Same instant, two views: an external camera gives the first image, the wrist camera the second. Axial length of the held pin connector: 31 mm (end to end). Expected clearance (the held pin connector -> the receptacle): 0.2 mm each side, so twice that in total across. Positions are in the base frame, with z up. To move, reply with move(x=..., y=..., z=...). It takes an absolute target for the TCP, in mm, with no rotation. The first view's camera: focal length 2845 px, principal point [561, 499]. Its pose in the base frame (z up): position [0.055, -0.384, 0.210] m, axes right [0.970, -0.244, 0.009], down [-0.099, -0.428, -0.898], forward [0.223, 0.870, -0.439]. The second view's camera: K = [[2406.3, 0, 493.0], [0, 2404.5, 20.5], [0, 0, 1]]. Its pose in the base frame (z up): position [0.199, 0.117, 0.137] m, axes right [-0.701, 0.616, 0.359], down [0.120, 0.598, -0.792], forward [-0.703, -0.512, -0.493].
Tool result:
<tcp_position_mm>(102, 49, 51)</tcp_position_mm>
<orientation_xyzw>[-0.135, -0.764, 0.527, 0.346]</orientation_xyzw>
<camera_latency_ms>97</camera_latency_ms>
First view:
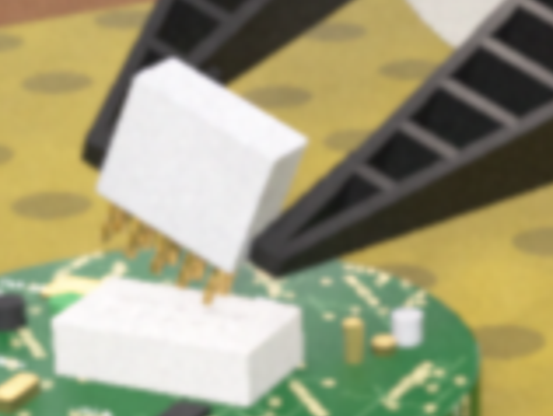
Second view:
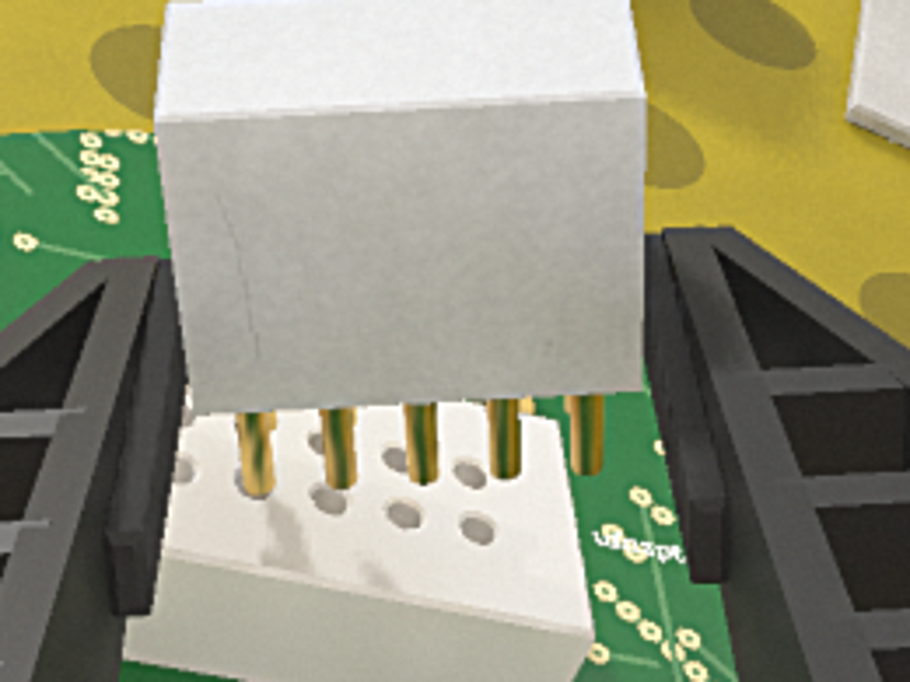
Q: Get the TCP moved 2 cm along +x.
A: move(x=122, y=49, z=51)
